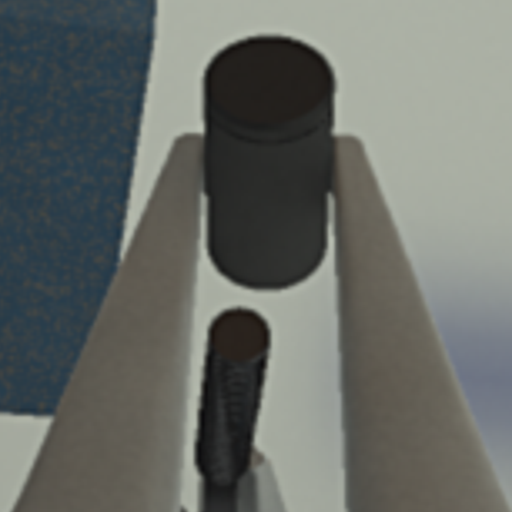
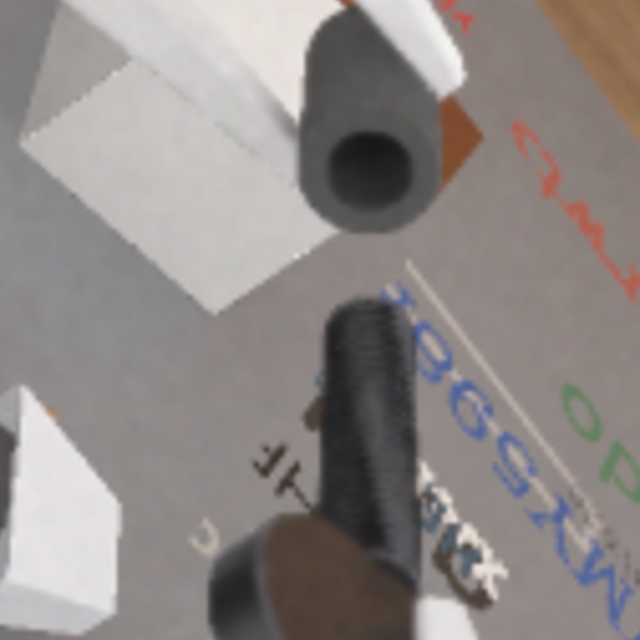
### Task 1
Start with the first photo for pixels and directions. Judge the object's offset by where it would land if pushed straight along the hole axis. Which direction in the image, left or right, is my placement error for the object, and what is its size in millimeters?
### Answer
Left, 3.1 mm

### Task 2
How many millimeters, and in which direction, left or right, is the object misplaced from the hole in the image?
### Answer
3.1 mm, left

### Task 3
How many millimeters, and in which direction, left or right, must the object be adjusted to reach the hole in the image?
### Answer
3.1 mm, right

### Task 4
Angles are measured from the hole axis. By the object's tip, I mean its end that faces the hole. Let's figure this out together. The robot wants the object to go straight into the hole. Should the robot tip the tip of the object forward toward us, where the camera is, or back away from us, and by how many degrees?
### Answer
Back away from us, 5 degrees.

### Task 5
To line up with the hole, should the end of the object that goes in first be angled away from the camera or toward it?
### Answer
away

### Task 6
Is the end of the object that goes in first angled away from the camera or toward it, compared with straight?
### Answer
toward

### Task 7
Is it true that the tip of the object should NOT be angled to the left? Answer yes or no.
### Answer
no

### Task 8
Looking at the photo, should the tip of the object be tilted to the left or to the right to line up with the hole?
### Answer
To the left.

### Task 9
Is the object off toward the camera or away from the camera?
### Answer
away from the camera

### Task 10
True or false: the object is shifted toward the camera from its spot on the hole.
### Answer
False
